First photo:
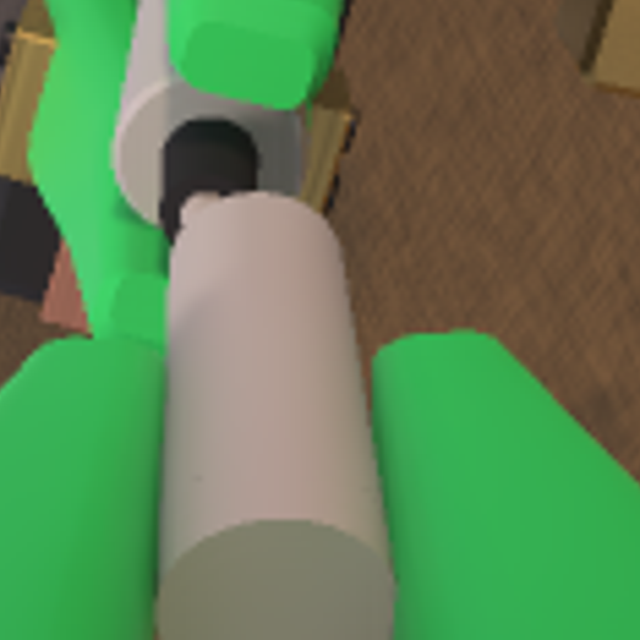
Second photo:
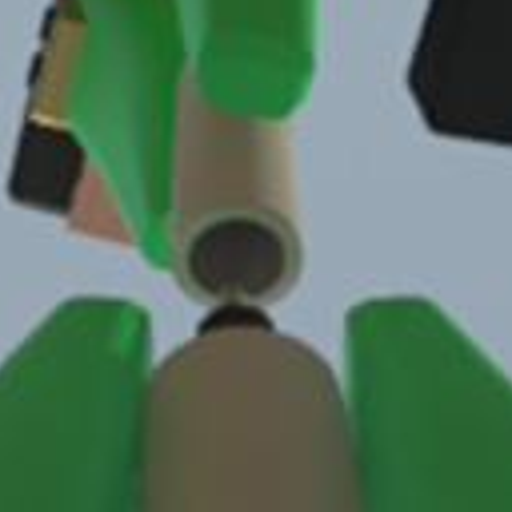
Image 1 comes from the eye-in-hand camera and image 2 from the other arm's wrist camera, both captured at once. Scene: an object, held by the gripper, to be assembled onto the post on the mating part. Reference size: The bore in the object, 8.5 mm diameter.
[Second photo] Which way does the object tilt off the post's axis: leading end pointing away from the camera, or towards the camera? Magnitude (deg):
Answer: away, 1°

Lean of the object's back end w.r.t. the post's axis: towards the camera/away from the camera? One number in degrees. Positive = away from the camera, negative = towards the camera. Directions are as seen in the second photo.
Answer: -1

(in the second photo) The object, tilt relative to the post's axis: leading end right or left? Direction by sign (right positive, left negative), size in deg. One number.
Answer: -1

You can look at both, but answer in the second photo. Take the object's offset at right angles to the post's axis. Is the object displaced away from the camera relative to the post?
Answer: No

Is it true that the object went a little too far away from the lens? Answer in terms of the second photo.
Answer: No
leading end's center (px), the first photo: (256,267)
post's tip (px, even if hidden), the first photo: (204,258)
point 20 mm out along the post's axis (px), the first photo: (195,405)
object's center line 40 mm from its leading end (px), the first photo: (277,605)
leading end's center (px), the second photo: (237,260)
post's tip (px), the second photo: (232,296)
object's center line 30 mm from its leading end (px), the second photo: (231,124)
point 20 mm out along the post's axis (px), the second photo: (224,200)
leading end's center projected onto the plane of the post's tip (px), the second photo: (237,262)
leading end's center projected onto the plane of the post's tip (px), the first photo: (256,265)

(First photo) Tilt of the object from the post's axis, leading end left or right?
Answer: left
